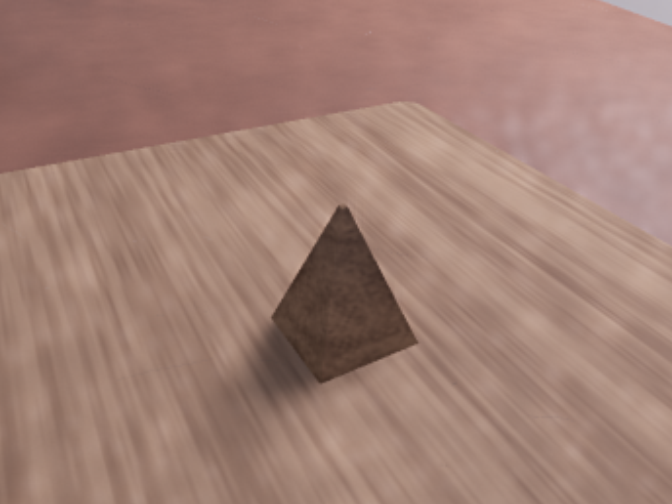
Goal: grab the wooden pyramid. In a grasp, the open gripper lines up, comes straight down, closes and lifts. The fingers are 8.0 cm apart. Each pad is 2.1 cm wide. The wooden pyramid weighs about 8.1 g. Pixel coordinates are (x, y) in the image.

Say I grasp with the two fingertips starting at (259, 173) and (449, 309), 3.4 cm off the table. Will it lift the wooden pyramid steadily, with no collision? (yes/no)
yes
